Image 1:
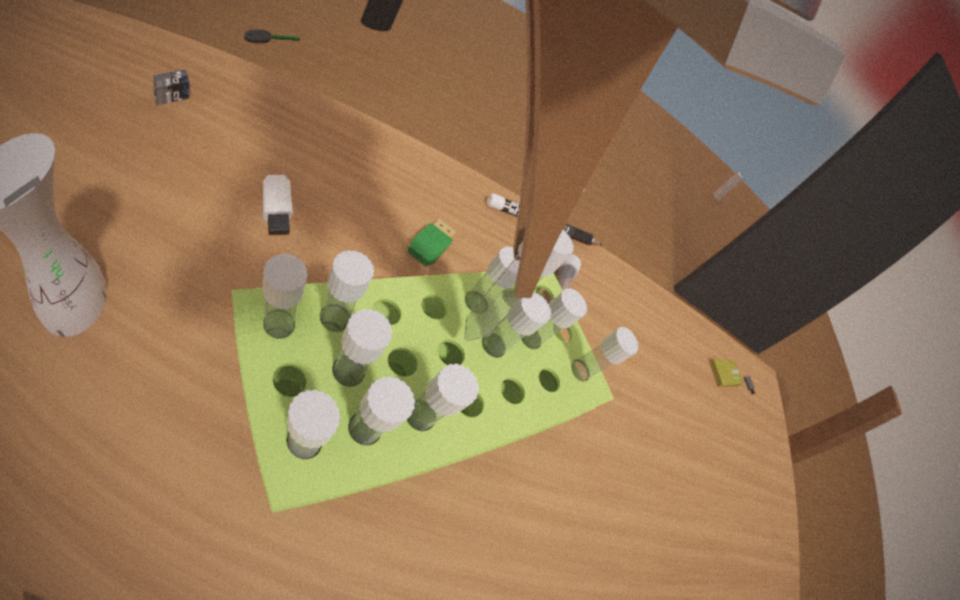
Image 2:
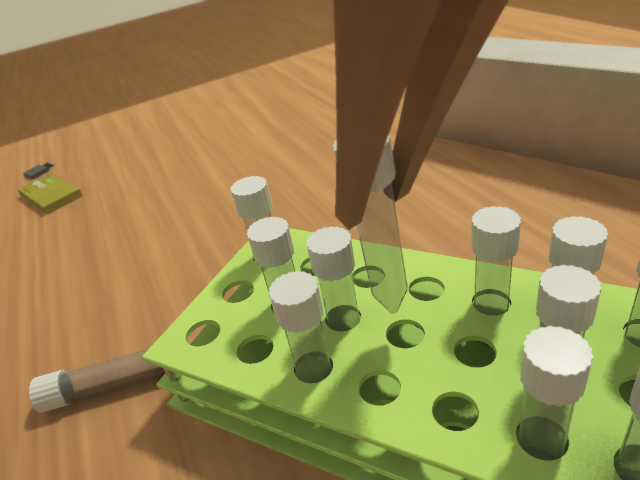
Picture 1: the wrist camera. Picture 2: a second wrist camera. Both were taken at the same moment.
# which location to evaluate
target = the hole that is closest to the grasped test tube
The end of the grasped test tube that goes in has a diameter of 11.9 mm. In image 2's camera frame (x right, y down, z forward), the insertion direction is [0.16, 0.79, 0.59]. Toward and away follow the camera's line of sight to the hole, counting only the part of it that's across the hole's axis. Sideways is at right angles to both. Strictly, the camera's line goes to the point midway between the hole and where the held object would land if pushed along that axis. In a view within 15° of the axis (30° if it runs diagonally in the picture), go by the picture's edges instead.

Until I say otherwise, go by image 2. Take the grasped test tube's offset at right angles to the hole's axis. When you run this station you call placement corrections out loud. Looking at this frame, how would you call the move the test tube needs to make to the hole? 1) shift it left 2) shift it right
2
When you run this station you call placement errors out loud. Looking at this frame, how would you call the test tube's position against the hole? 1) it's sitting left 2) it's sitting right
1
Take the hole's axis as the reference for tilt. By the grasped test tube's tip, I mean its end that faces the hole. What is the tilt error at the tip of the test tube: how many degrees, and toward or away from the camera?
2.6° away from the camera
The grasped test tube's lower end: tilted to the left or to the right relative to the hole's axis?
Right
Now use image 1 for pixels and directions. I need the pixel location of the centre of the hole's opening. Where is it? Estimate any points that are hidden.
[451, 353]
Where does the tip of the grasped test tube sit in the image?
[467, 338]
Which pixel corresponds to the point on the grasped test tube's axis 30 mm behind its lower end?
[501, 298]
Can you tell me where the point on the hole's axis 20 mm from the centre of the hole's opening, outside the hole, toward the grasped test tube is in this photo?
[471, 333]
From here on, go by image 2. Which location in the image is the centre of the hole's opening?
[405, 333]
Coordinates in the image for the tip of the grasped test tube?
[393, 310]
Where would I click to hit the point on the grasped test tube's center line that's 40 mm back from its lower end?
[375, 217]
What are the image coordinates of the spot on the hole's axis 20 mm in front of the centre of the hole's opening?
[401, 291]
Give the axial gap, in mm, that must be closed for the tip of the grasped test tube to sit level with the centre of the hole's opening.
12 mm
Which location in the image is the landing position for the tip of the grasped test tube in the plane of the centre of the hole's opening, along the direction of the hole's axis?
[395, 334]
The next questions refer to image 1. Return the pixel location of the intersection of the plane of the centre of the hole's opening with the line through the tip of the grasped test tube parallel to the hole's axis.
[456, 349]
